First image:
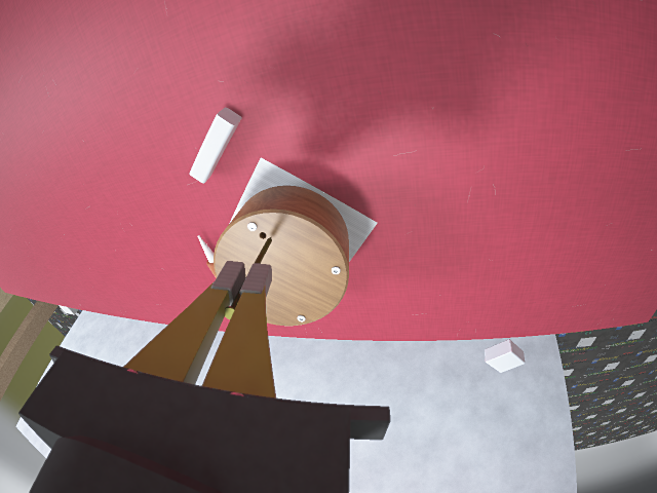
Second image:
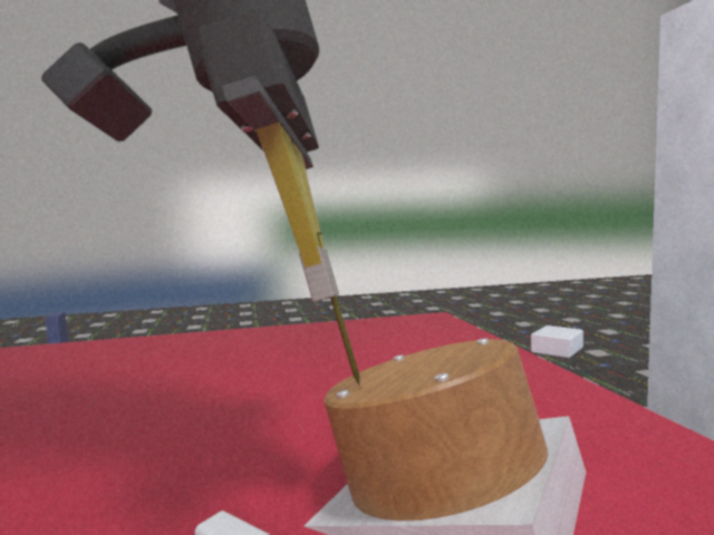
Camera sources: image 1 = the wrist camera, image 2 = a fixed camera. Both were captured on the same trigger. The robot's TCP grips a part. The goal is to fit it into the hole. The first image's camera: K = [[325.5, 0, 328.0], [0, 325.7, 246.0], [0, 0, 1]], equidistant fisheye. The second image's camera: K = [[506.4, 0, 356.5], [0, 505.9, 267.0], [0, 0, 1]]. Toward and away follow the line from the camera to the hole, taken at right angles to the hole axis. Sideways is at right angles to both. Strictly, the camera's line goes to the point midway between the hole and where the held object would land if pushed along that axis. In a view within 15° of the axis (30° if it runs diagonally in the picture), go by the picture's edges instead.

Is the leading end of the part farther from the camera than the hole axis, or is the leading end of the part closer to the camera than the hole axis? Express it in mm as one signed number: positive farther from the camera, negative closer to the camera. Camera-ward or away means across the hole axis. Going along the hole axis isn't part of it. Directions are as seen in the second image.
5.1
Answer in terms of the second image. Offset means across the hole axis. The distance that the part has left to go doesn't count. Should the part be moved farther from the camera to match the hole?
No
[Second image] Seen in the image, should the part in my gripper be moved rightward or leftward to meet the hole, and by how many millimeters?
Leftward, 1.2 mm
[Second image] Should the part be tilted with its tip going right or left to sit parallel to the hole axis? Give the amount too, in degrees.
0°
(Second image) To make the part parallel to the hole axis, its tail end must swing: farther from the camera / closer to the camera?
Farther
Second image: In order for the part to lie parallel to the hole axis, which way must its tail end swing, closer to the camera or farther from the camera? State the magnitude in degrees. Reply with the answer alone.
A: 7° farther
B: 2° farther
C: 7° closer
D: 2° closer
B
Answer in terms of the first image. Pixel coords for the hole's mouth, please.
(262, 235)
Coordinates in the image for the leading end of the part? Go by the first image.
(271, 237)
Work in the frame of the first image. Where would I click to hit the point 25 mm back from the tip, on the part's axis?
(259, 258)
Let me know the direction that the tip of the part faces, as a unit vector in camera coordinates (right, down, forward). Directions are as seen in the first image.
[0.09, -0.47, 0.88]
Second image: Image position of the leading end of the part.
(359, 385)
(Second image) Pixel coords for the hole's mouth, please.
(357, 389)
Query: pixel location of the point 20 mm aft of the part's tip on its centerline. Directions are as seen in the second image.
(346, 343)
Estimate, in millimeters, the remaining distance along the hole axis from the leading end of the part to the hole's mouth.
0.2 mm
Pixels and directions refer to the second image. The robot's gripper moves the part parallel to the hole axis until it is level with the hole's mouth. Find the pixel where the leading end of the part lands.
(359, 386)
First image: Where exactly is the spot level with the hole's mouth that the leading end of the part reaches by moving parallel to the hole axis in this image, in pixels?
(271, 237)
